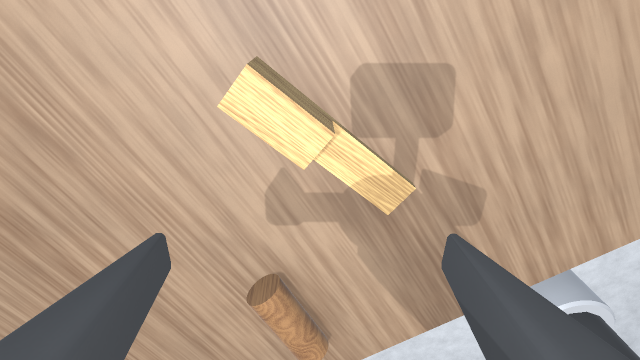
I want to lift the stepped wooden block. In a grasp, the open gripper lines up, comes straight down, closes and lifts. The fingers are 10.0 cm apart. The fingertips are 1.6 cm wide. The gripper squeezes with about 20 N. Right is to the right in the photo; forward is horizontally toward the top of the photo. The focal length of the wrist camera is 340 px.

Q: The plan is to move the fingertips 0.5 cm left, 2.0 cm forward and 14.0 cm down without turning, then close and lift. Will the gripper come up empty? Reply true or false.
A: true
